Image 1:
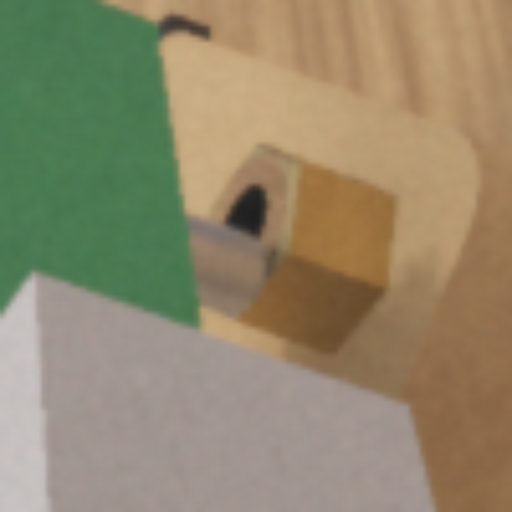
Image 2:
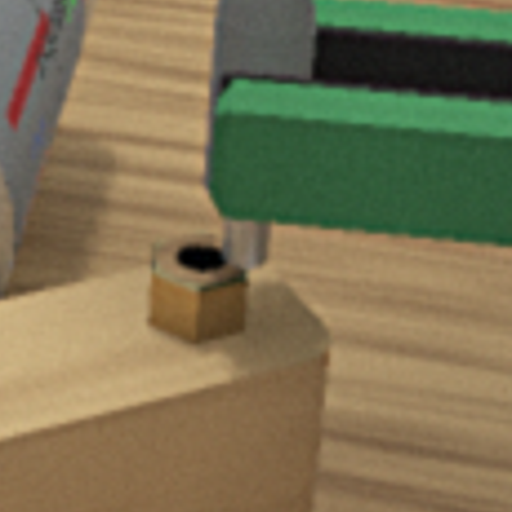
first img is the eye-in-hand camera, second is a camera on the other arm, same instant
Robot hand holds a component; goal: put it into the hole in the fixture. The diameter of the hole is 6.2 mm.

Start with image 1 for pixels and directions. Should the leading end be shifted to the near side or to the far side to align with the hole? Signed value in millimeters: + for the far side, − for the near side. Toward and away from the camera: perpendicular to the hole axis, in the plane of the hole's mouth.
4.2
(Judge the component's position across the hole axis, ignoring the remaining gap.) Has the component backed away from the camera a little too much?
No
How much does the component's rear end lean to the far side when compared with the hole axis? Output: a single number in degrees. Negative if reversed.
0
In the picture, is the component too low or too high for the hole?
It's too low in the picture.
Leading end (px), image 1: (251, 280)
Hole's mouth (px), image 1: (243, 227)
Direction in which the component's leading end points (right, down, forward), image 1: [0.90, 0.35, 0.25]
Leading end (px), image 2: (245, 261)
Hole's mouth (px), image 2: (201, 258)
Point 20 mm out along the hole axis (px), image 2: (211, 115)
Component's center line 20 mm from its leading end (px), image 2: (257, 118)
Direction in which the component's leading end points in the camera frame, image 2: [0.00, 0.83, 0.56]
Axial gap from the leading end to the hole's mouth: 0.2 mm
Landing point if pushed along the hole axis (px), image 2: (245, 262)
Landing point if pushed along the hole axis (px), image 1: (253, 281)
